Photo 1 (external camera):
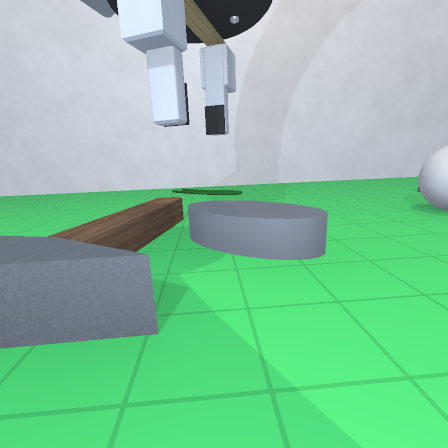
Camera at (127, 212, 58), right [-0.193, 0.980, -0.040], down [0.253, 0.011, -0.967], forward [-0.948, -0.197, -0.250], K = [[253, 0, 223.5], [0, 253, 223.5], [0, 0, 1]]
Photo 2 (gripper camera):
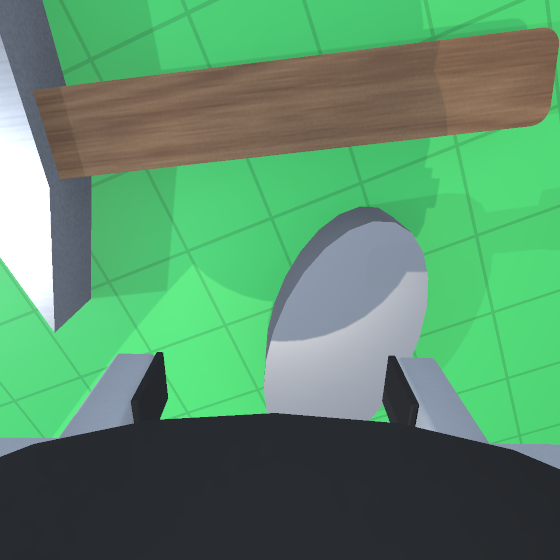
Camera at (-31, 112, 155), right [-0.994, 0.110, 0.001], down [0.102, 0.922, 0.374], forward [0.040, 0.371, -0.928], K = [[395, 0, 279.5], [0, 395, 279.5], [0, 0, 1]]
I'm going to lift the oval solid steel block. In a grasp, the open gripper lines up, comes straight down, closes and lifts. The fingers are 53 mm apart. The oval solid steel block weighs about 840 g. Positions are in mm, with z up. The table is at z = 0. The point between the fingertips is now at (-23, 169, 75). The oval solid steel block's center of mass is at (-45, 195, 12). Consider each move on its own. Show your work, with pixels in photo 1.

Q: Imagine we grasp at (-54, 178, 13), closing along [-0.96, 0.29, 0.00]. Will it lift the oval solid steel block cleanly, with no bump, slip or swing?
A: Open fingertips: (210, 229) and (242, 213)
Their height above the table: 13 mm
Way in: a finger hits the oval solid steel block at (207, 213).
Answer: No.

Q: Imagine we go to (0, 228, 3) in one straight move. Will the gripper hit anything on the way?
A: Path of the gripper's tip: (199, 130) to (305, 264)
Height above the table: 75 mm to 3 mm
After 67 mm, a finger hits the oval solid steel block at (287, 211).
Answer: Yes.
